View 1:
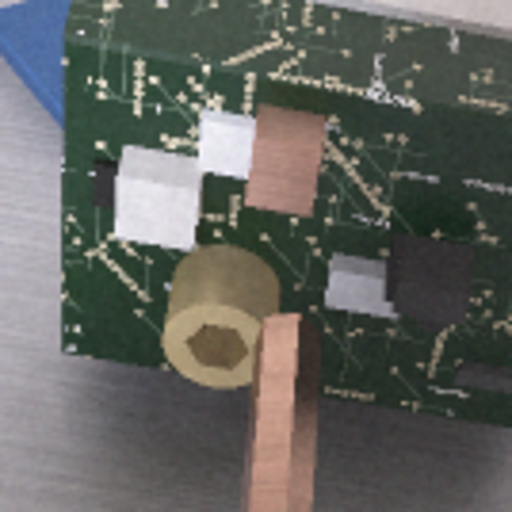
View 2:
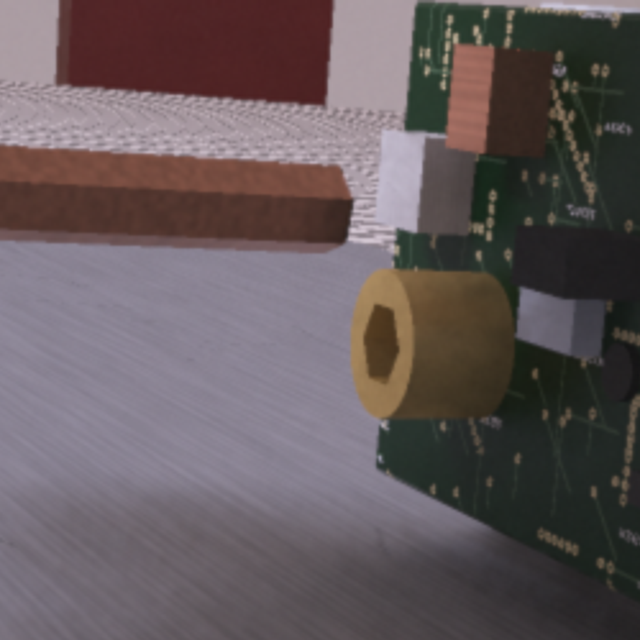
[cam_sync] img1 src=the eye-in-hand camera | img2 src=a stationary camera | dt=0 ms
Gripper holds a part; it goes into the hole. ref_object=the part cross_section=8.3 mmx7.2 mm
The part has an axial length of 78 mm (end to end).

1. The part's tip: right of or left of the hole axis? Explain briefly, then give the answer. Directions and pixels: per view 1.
Tip at [288, 334], hole at [217, 347]
Gap along the axis ≈ 9.6 mm
Pushed straight in, it lands at [295, 279]
Its miss has a component of 67.5 px right
Scale that way ≈ 7.85 px/mm
Offset = 67.5 / 7.85 = 8.6 mm
So: right

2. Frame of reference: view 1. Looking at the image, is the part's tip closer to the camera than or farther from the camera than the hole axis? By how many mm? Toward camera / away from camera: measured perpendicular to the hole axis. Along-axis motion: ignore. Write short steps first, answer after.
View 1: tip at [288, 334], hole at [217, 347]
View 2: tip at [336, 210], hole at [380, 344]
Let g be the gap along the axis, d the offset away from view 1's camera, and s the offset to the right in view 1
s ≈ 8.6 mm
In view 1 it looks -3.0 mm out along the axis: 0.7 g + 0.71 d - 0.02 s = -3.0
In view 2 it looks -12.0 mm across the axis (down is positive): 0.99 d + 0.14 s = -12.0
Solving: g = 9.5 mm, d = -13.3 mm
So: 13.3 mm closer

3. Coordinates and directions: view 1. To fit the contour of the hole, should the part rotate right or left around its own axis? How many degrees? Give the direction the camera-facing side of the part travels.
19° right

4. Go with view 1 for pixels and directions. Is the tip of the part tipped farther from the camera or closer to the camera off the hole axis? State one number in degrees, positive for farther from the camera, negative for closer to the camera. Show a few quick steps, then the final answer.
If it were straight, the part would be seen about 44° from end-on
It's seen about 44° from end-on
Its back end leans 44 - 44 = 0°
So: 0
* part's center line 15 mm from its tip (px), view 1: [282, 426]
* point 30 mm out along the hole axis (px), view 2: [87, 338]
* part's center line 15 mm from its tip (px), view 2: [184, 202]
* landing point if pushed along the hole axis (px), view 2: [431, 214]
